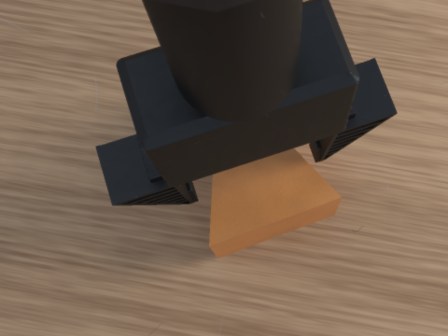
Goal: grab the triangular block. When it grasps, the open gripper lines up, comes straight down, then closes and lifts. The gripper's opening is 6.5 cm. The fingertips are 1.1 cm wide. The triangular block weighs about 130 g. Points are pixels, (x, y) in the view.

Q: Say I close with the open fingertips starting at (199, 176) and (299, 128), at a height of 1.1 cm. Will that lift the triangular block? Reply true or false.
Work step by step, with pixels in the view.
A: Way in: clear.
The fingers overlap it by 3.2 cm from their tips.
Width at the pads: 3.5 cm
Once gripped, the pads press on it about 20° from head-on.
Weight: about 130 g
Center of mass: (257, 180), 2.0 cm horizontally from the middle of where it's gripped
The pads can hold that.
Answer: true
